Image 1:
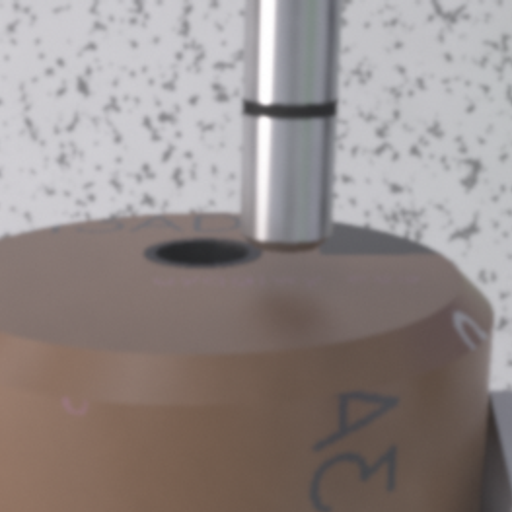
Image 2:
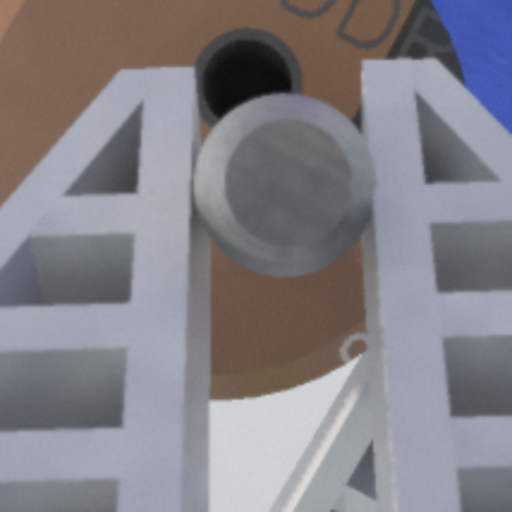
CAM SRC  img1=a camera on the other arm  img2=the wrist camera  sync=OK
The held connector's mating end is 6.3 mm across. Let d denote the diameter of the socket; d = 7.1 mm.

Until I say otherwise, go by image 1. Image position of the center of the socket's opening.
[202, 252]
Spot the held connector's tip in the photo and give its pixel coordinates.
[285, 245]
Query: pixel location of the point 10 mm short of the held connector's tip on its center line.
[290, 97]
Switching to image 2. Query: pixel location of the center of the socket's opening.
[246, 84]
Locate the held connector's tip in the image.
[271, 193]
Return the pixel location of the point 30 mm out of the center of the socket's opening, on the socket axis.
[233, 61]
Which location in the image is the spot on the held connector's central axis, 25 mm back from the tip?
[278, 189]
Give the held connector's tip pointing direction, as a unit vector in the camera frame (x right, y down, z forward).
[-0.01, -0.01, 1.00]
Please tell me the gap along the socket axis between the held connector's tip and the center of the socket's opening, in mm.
2
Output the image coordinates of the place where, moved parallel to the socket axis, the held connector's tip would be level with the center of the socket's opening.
[272, 193]
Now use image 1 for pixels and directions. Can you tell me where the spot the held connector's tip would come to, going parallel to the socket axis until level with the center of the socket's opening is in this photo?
[285, 276]
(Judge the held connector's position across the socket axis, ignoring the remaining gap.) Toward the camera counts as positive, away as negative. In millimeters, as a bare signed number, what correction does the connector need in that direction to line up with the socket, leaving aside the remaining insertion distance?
-7
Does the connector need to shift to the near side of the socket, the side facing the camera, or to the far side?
far
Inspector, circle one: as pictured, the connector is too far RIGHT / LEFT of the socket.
Right
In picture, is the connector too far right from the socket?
Yes
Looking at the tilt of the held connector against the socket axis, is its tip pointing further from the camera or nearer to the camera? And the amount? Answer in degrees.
2° nearer
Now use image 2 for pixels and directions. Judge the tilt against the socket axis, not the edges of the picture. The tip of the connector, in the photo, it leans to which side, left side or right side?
left
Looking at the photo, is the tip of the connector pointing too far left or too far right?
It's pointing too far left.
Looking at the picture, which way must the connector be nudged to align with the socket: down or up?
Up
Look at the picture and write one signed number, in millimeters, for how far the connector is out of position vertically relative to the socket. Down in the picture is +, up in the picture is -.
+9 mm
